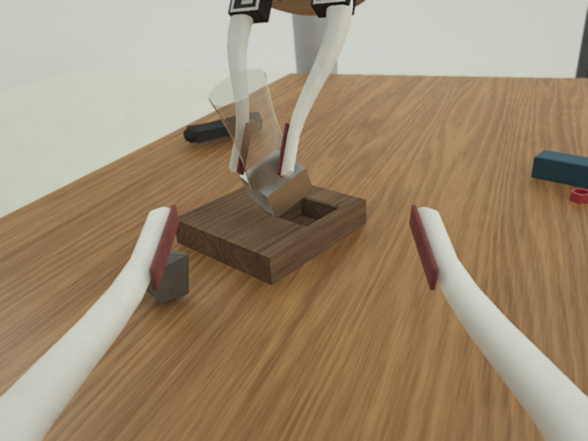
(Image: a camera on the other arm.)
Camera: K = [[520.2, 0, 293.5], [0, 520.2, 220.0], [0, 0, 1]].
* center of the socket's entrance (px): x=303, y=209
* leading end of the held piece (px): x=281, y=194
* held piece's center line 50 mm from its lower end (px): x=246, y=108
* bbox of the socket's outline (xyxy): [267, 195, 338, 225]
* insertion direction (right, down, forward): [0.06, 0.90, 0.44]
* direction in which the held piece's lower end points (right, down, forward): [0.26, 0.66, 0.70]
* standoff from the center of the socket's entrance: 14.1 mm
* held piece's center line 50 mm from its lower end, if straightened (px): x=272, y=87
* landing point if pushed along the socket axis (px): x=283, y=221
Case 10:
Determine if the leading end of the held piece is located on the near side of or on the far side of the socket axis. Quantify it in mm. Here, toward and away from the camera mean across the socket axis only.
near side, 11.6 mm
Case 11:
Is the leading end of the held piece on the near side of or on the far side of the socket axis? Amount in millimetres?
near side, 11.6 mm
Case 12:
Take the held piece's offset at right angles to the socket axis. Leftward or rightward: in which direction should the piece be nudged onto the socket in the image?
Rightward
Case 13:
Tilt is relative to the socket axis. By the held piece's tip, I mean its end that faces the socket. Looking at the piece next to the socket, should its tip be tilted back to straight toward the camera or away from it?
Its tip should be tilted back toward the camera.
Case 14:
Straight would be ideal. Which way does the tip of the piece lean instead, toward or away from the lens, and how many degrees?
Away from the lens, 20°
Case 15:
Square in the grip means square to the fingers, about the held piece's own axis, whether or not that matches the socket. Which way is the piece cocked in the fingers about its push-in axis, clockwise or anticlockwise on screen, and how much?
clockwise, 32°
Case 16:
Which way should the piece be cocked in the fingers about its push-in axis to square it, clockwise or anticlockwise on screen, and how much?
anticlockwise, 32°
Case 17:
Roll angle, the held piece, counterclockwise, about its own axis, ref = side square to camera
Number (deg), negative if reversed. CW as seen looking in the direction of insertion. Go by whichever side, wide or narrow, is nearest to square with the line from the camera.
22
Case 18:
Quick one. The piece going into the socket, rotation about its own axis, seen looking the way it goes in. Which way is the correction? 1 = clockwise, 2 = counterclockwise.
2
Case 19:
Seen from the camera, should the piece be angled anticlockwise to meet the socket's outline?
Yes
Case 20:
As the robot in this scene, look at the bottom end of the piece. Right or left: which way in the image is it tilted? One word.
right
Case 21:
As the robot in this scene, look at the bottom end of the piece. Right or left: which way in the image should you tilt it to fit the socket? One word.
left
